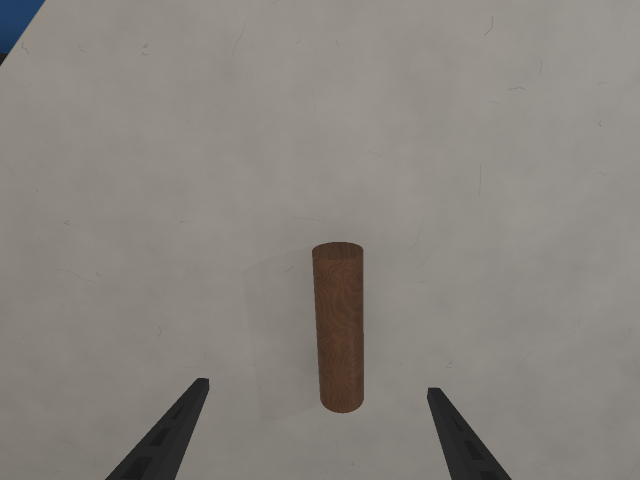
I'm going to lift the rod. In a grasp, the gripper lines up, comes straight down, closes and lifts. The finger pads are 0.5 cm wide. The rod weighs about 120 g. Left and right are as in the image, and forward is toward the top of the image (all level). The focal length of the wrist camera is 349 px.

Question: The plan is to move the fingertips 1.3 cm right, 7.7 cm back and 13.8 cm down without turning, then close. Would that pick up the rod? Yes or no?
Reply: No

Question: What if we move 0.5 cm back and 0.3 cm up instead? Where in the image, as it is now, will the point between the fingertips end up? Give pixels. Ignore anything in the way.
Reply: (317, 406)
